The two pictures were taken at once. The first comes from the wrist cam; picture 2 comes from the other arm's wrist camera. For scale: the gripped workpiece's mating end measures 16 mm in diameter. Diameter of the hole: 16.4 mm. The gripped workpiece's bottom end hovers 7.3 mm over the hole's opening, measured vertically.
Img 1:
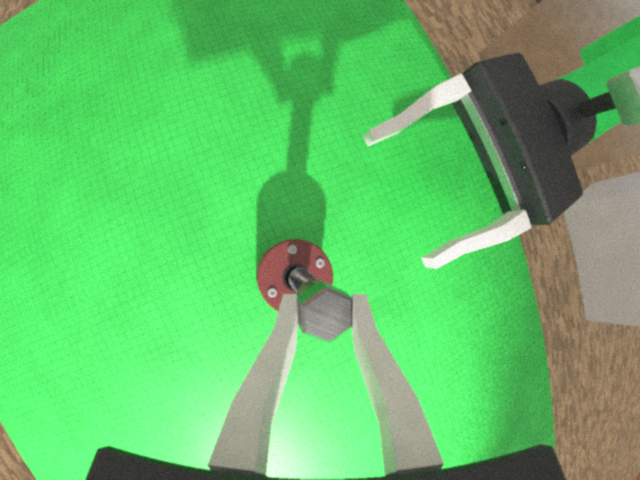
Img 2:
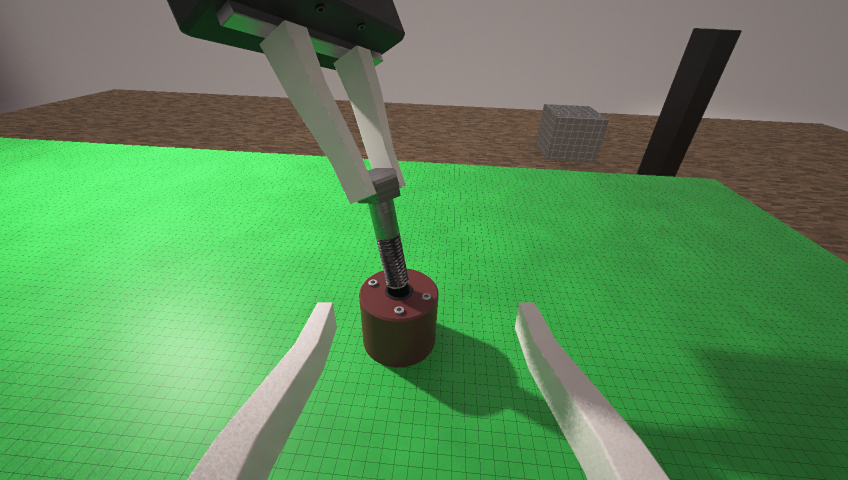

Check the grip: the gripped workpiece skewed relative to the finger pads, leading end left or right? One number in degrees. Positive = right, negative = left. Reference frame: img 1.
-14

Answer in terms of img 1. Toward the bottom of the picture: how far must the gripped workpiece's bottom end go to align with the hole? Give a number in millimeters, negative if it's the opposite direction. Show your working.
Leading end at (299, 278), hole at (296, 277)
Gap along the axis ≈ 7.3 mm
Pushed straight in, it lands at (298, 277)
Its miss has a component of 0.1 px toward the bottom of the picture
Scale that way ≈ 1.4 px/mm
Offset = 0.1 / 1.4 = 0.1 mm
=> -0.1

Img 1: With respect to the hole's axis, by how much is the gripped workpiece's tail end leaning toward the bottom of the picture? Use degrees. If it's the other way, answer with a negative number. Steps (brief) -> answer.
Leading end at (299, 278)
50 mm back along its center line: (315, 299)
If it were straight, that would be at (315, 282)
The difference has a component of 17.1 px toward the bottom of the picture
At about 1.84 px/mm, that's 17.1 / 1.84 = 9.3 mm
Its tail end leans asin(9.3 / 50) = 11° that way, so its leading end points toward the top of the picture
=> 11

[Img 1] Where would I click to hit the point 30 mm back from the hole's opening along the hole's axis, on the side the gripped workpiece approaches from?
(303, 280)

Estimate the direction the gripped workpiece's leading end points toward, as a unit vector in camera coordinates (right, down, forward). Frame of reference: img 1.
[-0.23, -0.11, 0.97]

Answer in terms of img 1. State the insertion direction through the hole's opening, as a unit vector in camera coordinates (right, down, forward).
[-0.22, 0.07, 0.97]

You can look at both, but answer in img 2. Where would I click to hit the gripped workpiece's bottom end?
(397, 282)

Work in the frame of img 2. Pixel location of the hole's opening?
(399, 289)

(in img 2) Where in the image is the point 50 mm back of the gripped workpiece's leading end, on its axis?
(383, 216)

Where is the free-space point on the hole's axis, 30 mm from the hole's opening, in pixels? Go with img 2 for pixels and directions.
(398, 254)

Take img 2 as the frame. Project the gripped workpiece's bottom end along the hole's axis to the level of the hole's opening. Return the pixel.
(397, 290)
